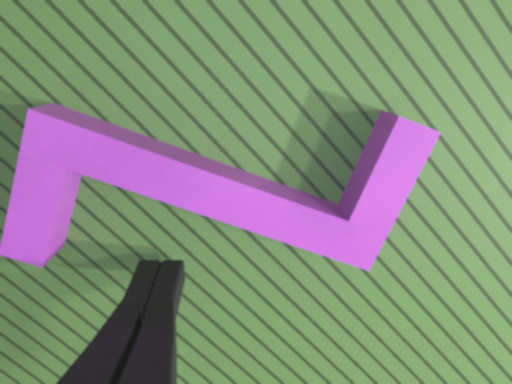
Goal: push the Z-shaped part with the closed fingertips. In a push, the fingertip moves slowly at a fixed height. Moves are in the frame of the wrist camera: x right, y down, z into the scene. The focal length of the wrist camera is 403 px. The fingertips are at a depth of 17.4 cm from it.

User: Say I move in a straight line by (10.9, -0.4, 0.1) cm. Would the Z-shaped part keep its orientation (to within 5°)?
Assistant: Yes.

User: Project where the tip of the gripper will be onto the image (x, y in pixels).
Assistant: (413, 259)

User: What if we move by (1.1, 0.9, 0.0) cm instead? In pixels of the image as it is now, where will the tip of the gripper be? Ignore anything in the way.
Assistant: (187, 290)
